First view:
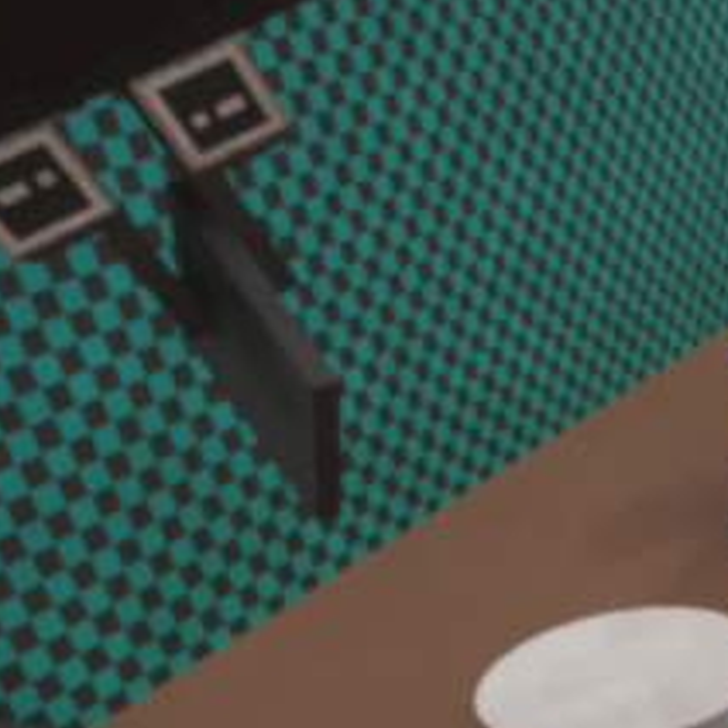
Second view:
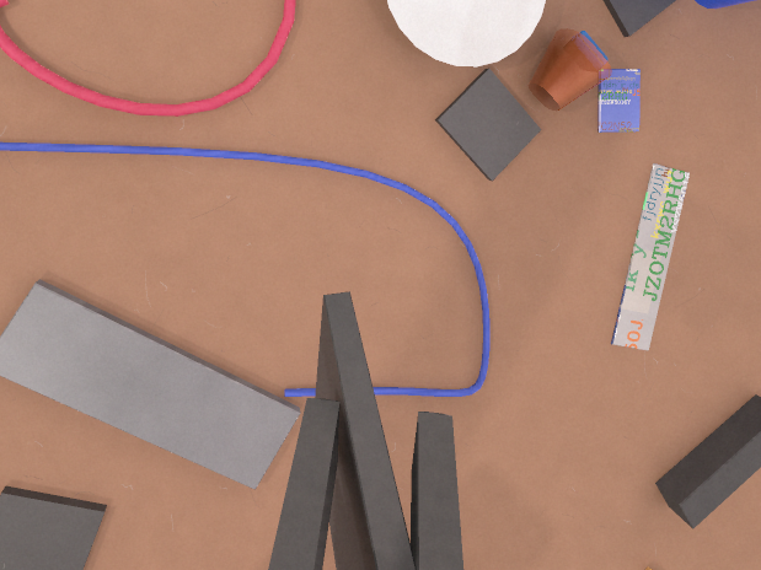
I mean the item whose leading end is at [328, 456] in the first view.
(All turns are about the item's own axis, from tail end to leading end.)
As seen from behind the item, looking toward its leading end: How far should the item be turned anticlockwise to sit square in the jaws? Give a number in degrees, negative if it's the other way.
-19
